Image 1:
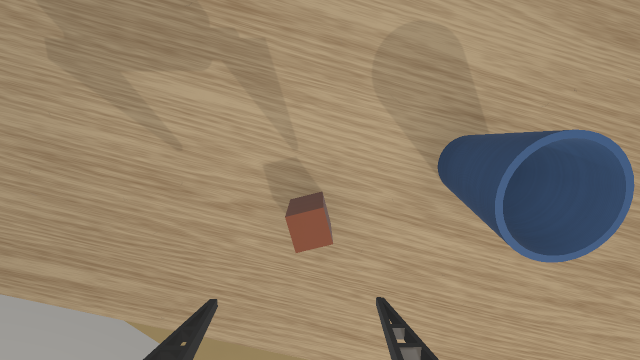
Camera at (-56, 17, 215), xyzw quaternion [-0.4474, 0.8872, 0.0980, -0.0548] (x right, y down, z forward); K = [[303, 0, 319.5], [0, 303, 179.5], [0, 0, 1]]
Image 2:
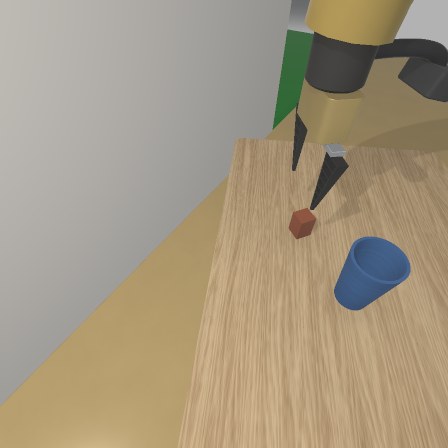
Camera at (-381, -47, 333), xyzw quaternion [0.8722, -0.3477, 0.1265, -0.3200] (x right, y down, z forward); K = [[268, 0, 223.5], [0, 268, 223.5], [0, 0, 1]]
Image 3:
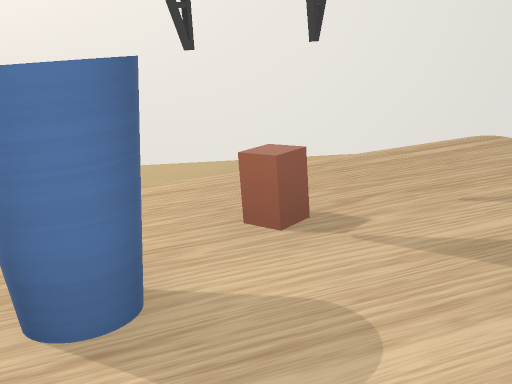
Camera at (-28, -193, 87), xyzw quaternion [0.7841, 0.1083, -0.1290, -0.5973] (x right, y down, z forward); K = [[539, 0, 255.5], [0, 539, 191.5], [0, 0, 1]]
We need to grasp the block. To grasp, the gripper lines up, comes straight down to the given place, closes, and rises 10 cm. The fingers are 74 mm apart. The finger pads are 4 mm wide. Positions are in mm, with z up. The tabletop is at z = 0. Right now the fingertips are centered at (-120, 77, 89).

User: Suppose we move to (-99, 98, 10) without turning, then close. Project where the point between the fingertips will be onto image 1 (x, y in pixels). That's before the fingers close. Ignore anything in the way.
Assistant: (263, 228)

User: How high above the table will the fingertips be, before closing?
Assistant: 10 mm

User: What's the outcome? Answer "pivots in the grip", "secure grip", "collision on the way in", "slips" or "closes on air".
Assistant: collision on the way in

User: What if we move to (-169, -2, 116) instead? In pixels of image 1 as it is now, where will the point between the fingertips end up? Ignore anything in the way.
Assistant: (536, 328)
